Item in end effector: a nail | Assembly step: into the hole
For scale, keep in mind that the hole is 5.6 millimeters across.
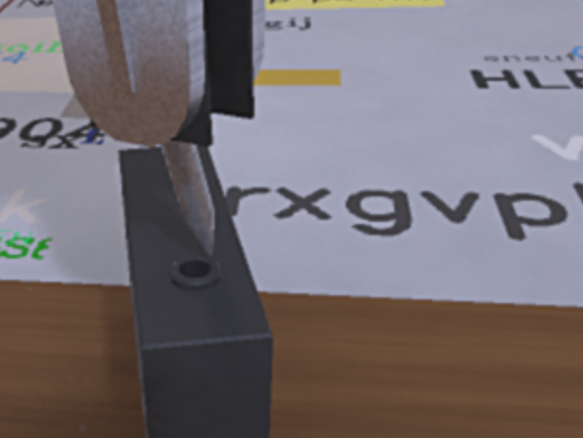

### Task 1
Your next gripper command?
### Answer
Swing the nail's top 13.1° right, pivoting on its leading end. Move the nail 2.7 mm left and 3.9 mm toward the camera. Then guide it straight in.
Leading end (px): (210, 253)
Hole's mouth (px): (195, 268)
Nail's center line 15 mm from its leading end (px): (188, 179)
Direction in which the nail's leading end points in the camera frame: [0.29, 0.78, 0.55]
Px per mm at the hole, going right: 5.9
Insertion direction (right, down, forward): [0.07, 0.82, 0.57]
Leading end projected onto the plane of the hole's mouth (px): (210, 256)
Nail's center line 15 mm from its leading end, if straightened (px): (209, 176)
